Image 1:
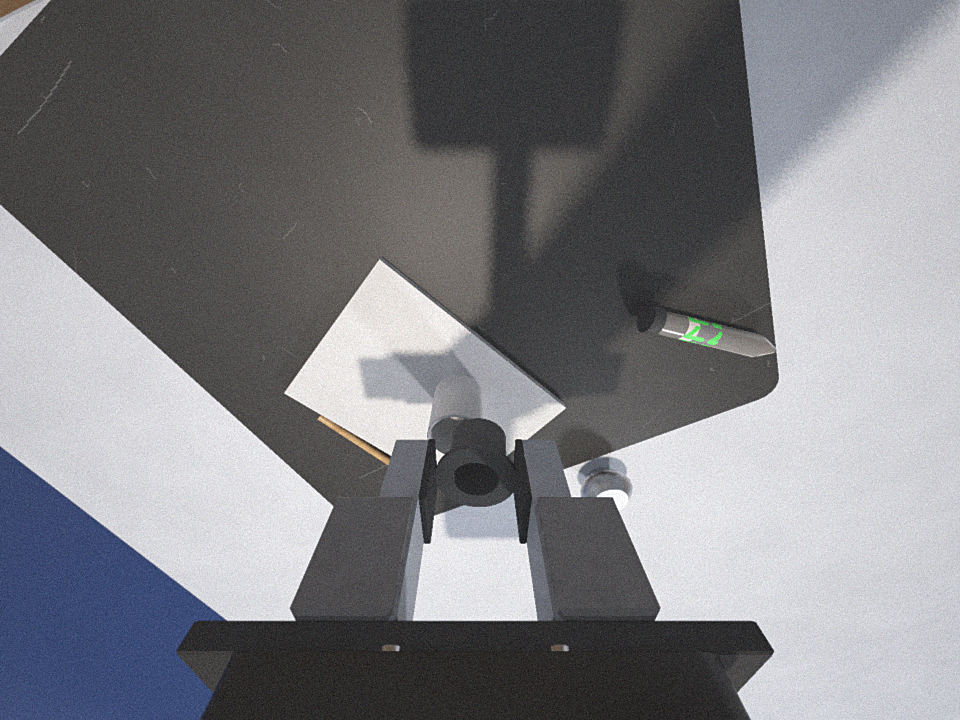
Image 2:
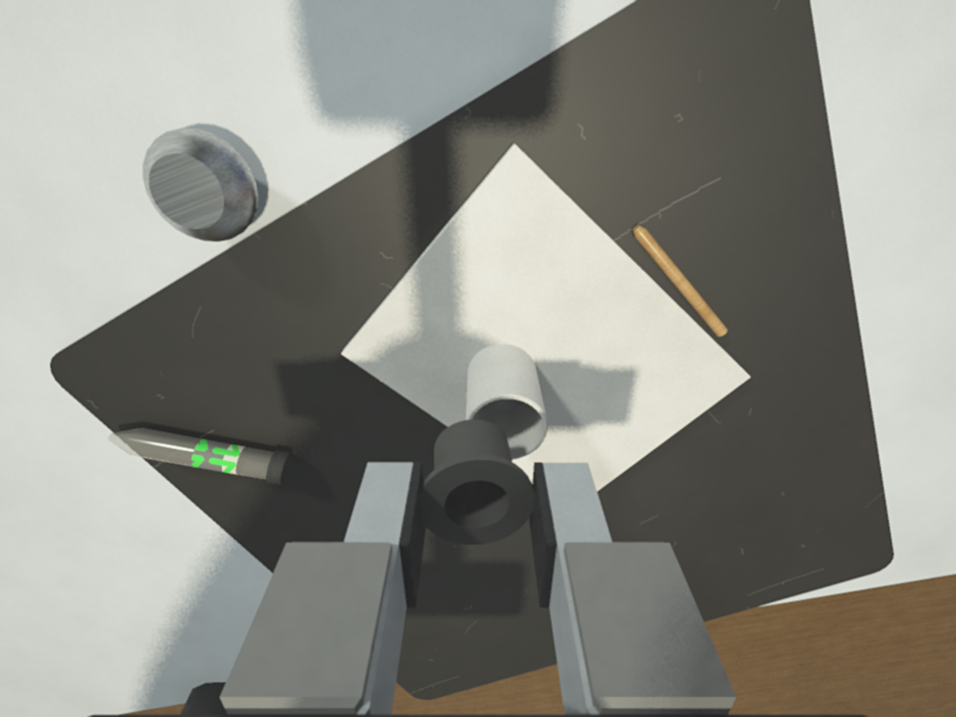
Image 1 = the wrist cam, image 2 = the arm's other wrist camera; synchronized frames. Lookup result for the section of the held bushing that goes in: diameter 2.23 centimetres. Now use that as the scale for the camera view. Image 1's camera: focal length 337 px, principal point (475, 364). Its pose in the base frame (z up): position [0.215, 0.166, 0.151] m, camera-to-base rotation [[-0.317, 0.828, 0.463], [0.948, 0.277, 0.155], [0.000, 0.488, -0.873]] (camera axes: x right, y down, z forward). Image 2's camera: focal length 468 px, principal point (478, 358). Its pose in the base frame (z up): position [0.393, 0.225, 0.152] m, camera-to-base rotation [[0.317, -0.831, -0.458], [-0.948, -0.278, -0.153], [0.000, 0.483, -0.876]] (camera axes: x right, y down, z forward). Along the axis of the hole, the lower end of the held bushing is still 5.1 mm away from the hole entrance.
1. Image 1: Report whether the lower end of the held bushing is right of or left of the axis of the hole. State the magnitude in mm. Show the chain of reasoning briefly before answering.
Leading end at (479, 439), hole at (455, 437)
Gap along the axis ≈ 5.1 mm
Pushed straight in, it lands at (479, 431)
Its miss has a component of 23.9 px right
Scale that way ≈ 2.29 px/mm
Offset = 23.9 / 2.29 = 10.4 mm
Final answer: Right, 10.4 mm
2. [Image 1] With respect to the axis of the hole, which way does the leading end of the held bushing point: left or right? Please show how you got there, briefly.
Leading end at (479, 439)
20 mm back along its center line: (476, 475)
If it were straight, that would be at (480, 476)
The difference has a component of 4.0 px left
At about 2.71 px/mm, that's 4.0 / 2.71 = 1.5 mm
Its rear end leans asin(1.5 / 20) = 4° that way, so its leading end points right
Final answer: Right
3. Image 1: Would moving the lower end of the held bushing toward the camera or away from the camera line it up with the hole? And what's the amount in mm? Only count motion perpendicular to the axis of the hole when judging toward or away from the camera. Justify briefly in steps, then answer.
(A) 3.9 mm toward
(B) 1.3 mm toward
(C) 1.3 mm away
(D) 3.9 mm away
Image 1: leading end at (479, 439), hole at (455, 437)
Image 2: leading end at (471, 449), hole at (506, 429)
Let g be the gap along the axis, d the offset away from image 1's camera, and s the offset to the right in image 1
s ≈ 10.4 mm
In image 1 it looks 0.1 mm out along the axis: 0.66 g + 0.75 d - 0.04 s = 0.1
In image 2 it looks 5.1 mm out along the axis: 0.61 g - 0.79 d - 0.11 s = 5.1
Solving: g = 5.2 mm, d = -3.9 mm
Final answer: D
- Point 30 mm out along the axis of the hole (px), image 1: (451, 493)
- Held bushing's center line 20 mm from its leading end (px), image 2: (476, 499)
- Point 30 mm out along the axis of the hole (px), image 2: (513, 504)
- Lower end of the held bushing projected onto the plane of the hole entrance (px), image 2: (471, 438)
